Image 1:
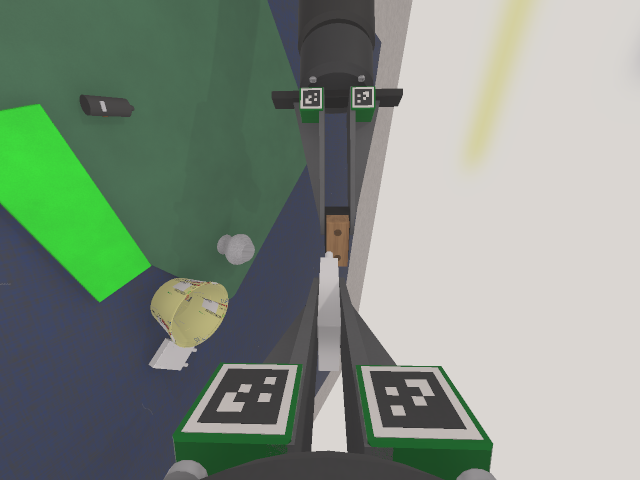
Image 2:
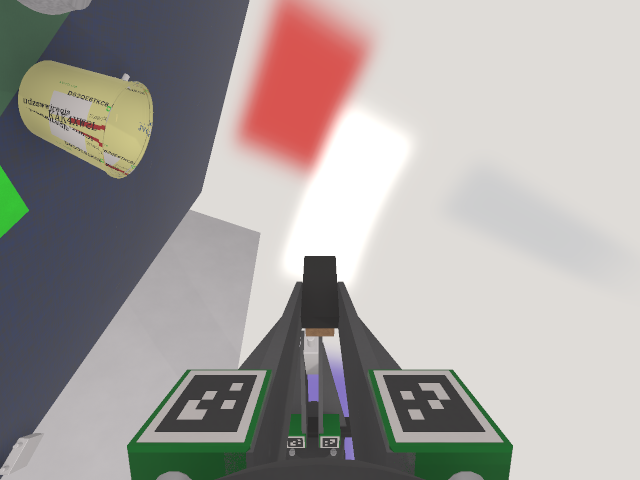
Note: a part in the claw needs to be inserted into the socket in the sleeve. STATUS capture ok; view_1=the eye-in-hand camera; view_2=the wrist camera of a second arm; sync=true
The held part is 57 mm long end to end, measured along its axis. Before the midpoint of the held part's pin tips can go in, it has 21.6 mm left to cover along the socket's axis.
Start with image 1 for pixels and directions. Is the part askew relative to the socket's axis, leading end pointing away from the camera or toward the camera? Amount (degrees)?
toward, 2.2 deg
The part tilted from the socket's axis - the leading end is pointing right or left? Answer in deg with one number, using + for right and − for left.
+0.1
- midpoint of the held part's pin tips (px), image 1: (328, 267)
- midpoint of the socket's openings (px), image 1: (337, 245)
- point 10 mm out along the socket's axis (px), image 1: (337, 253)
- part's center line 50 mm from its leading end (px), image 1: (329, 336)
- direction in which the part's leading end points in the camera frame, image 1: [0.03, -0.54, 0.84]
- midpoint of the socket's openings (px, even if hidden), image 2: (320, 307)
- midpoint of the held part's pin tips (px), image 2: (310, 321)
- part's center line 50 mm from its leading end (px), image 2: (312, 349)
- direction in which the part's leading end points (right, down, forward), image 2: [0.00, -0.69, -0.72]
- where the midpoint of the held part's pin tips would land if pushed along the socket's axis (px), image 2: (310, 303)
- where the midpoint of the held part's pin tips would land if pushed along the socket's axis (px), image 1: (328, 248)
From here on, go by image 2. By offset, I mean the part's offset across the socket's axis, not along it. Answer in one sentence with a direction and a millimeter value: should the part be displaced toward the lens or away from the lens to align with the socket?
It should be displaced 3 mm toward the lens.
